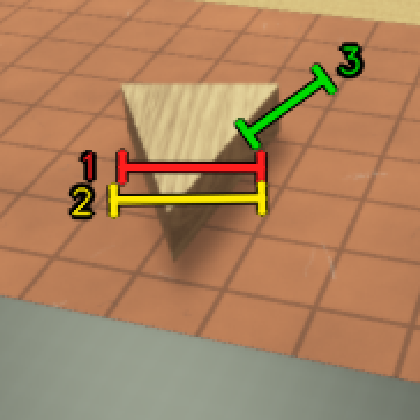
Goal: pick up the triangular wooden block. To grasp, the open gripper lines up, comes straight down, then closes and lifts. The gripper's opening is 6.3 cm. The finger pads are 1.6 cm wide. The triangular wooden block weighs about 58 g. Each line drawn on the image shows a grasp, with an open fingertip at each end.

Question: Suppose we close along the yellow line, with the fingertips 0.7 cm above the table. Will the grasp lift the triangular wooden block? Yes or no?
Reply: Yes
